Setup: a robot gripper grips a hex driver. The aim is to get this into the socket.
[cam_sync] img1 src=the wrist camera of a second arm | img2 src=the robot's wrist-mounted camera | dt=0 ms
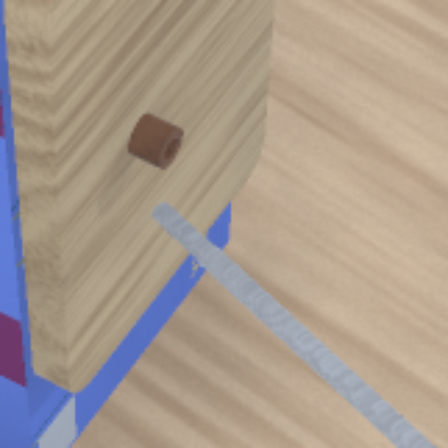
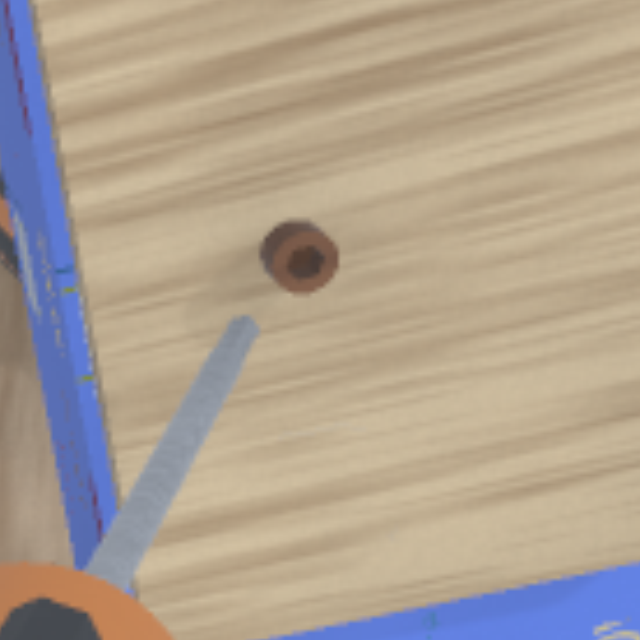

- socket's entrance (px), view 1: [171, 148]
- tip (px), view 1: [159, 210]
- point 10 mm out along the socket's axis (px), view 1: [238, 180]
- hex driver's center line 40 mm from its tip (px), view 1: [367, 401]
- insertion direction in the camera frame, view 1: [-0.85, -0.45, 0.29]
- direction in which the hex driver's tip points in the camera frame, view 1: [-0.61, -0.63, 0.49]
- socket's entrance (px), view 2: [305, 263]
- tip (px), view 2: [242, 330]
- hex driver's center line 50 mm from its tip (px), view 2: [135, 525]
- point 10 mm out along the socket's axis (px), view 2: [334, 292]
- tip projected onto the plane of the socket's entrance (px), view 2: [237, 323]
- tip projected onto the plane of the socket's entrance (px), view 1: [144, 202]
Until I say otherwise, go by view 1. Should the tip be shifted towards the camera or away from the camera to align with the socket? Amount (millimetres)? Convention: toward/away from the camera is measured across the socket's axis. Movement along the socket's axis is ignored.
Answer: away, 0.6 mm
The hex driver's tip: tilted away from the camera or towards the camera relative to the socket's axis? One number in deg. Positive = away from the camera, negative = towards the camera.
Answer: 15
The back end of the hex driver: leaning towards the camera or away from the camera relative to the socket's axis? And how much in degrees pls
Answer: towards, 15°
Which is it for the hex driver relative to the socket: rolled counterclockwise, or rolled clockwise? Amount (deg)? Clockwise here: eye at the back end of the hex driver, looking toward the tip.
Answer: Can't tell exactly from this view: somewhere between 28° clockwise and 6° counterclockwise. I'd look again from closer, or from another side.
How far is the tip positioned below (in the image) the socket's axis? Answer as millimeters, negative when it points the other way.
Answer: 7.7
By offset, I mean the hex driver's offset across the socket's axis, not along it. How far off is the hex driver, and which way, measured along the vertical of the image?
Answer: 7.7 mm toward the bottom
